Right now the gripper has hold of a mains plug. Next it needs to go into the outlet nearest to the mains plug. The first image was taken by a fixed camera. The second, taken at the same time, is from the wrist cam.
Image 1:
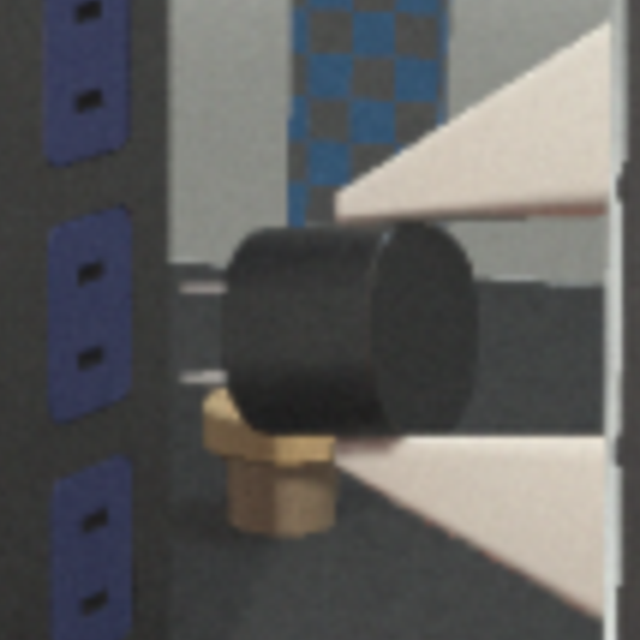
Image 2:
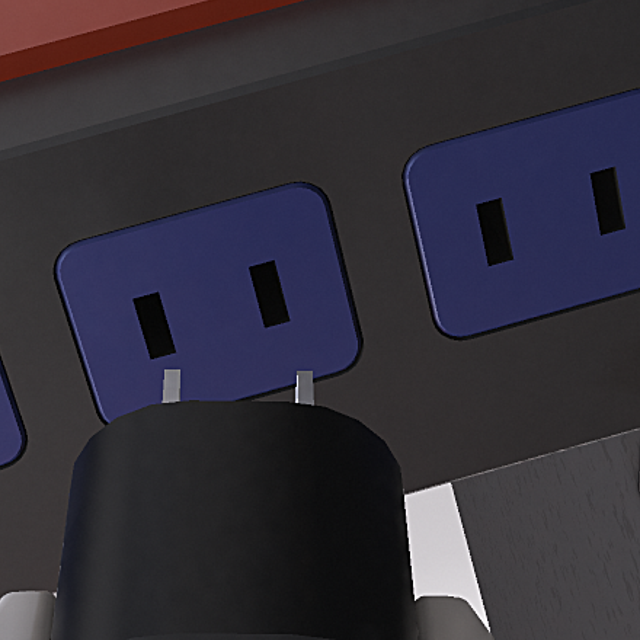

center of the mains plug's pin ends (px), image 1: [194, 334]
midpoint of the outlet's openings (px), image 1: [91, 315]
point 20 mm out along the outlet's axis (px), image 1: [210, 332]
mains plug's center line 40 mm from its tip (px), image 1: [417, 329]
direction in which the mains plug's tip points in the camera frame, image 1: [-0.83, -0.05, 0.55]
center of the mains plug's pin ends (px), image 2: [238, 392]
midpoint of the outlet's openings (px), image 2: [212, 310]
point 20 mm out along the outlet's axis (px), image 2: [235, 408]
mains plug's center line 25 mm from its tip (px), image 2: [235, 591]
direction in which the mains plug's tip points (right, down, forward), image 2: [0.00, -0.52, 0.85]
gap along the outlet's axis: 17.3 mm
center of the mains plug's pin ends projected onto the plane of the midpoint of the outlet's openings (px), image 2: [218, 308]
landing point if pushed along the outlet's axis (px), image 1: [91, 319]
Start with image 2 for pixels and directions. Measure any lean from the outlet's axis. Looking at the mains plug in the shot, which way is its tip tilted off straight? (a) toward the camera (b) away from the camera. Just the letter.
a
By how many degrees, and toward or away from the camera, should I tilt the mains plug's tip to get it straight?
9 degrees, away from the camera.
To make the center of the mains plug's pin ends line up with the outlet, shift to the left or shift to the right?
left
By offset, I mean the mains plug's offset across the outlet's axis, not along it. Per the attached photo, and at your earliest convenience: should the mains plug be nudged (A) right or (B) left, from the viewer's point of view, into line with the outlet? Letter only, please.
B
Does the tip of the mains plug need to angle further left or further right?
Further left
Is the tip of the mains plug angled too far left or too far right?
Too far right
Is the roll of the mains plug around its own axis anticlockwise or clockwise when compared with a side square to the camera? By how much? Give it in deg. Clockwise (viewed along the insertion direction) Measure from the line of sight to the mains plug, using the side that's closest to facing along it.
0°
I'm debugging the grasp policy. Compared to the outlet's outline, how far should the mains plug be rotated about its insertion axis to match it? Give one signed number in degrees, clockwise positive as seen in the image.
-13°
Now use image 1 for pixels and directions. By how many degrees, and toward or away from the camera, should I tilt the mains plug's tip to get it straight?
11 degrees, toward the camera.
